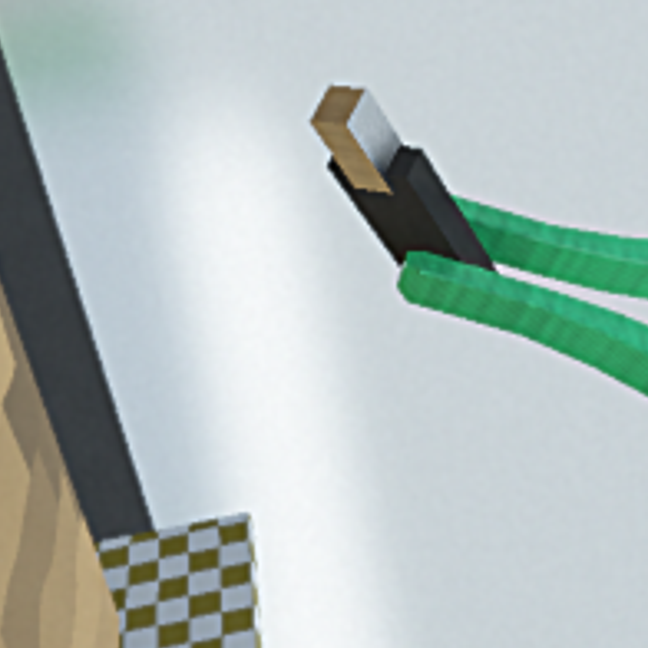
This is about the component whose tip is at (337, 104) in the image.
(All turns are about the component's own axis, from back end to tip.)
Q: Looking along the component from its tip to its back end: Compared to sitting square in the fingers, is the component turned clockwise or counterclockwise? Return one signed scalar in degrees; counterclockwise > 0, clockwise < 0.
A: -16.4
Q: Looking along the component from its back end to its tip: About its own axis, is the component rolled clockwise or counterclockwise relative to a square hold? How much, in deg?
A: counterclockwise, 16.4°
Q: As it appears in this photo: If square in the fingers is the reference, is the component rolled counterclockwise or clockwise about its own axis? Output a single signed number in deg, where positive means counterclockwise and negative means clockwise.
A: -16.4
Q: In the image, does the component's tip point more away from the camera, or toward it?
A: toward
